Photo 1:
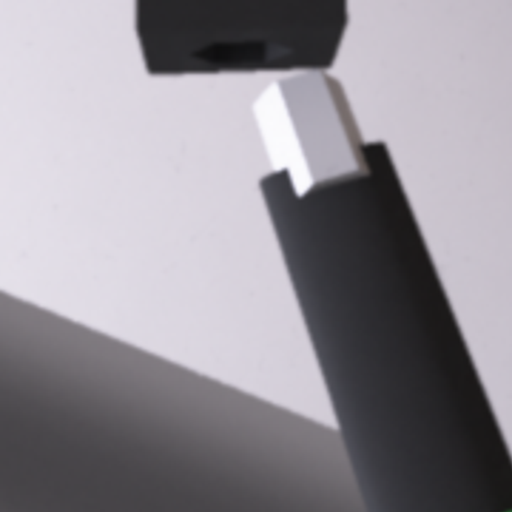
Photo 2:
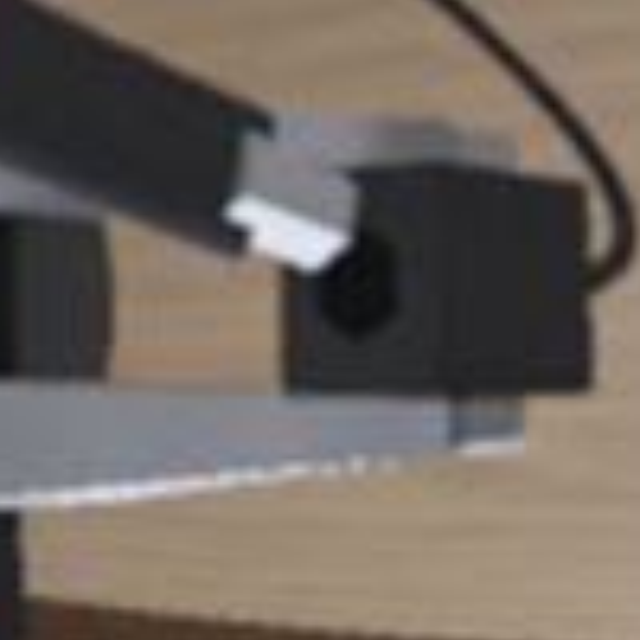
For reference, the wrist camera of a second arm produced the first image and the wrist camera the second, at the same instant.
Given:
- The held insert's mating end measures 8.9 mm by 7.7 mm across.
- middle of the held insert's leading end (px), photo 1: (296, 91)
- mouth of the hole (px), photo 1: (241, 53)
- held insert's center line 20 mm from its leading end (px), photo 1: (370, 292)
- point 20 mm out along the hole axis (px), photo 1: (250, 268)
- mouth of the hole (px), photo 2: (355, 282)
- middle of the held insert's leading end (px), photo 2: (325, 216)
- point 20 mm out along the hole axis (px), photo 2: (192, 272)
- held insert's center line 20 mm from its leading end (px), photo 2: (125, 131)
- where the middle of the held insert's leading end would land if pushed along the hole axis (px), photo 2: (355, 219)
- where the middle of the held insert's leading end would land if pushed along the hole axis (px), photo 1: (294, 51)

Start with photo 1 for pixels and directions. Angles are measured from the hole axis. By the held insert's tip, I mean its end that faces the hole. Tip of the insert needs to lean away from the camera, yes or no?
No

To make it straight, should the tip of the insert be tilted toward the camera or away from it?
The tip should be tilted 13° toward the camera.

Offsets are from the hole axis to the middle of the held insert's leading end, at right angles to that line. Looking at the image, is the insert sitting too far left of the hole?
No

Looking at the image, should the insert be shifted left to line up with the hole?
Yes

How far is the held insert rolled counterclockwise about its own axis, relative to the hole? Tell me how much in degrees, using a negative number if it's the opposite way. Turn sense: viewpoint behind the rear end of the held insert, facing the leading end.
-1

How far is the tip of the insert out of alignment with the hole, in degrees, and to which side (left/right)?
15 degrees, left

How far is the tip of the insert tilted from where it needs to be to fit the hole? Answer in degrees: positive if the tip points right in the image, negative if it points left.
-15°

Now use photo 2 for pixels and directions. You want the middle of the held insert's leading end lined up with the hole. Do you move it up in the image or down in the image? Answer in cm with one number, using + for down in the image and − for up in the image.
+0.52
